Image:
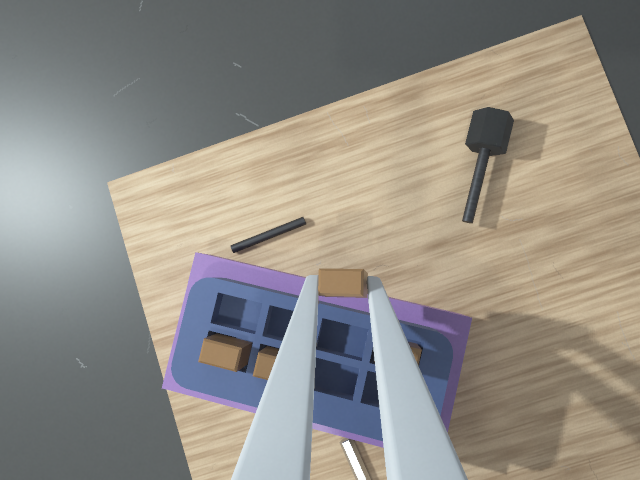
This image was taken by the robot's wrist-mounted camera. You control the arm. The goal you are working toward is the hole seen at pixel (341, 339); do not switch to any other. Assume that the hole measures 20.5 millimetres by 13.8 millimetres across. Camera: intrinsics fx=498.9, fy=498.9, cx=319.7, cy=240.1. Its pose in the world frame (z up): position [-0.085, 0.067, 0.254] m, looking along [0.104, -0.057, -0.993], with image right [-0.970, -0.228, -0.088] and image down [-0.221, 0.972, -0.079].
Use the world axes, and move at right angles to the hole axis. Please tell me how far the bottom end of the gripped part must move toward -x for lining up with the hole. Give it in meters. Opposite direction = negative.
0.0026

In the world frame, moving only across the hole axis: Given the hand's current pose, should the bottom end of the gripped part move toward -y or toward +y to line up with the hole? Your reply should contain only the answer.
+y

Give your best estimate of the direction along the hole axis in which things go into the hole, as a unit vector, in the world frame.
[0.00, 0.00, -1.00]

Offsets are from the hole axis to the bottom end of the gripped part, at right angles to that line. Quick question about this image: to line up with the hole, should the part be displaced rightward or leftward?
It should be displaced leftward.

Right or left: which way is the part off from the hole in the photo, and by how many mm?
Right, 2.7 mm

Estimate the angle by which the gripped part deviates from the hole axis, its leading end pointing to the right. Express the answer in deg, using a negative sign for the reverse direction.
5

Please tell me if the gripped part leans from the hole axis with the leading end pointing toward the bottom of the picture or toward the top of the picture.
down

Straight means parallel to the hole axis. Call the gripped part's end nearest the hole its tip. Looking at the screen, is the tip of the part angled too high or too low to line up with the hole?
Too low

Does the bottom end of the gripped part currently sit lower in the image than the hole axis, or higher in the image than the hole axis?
higher

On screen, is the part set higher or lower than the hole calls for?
higher

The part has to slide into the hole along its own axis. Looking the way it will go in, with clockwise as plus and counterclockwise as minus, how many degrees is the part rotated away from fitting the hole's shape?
-12°

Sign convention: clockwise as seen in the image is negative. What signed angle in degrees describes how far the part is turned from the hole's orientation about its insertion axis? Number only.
12
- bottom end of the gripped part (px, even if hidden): (347, 285)
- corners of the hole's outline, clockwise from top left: (322, 317), (369, 329), (361, 361), (315, 349)
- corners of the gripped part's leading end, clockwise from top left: (329, 274), (365, 275), (365, 295), (328, 294)
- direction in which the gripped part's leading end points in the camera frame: [0.17, 0.14, 0.98]
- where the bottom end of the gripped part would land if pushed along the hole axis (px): (348, 284)
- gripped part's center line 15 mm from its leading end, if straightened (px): (345, 285)
